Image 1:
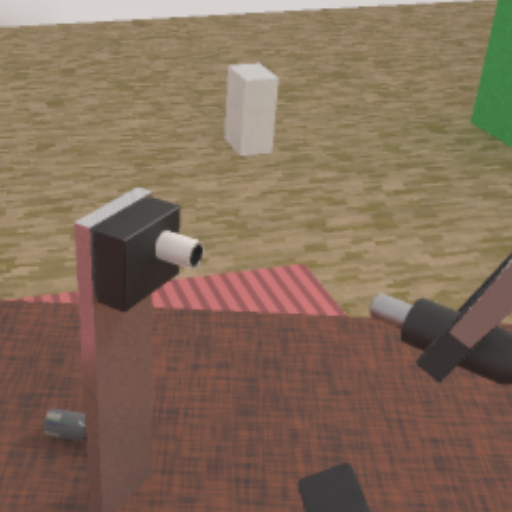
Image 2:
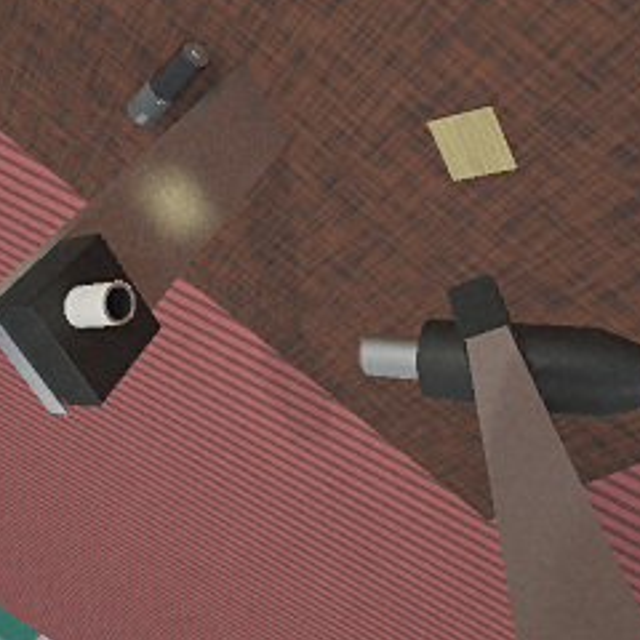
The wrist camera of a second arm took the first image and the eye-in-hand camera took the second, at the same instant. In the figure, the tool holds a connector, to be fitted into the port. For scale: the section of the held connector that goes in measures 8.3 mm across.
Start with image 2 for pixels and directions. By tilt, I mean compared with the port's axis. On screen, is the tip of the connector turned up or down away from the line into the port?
up

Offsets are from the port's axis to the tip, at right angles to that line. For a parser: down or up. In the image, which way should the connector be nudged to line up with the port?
up

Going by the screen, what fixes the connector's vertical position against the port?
Bring it higher

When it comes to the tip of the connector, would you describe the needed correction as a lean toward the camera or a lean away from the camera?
Away

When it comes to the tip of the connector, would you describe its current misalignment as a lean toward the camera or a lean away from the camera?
Toward
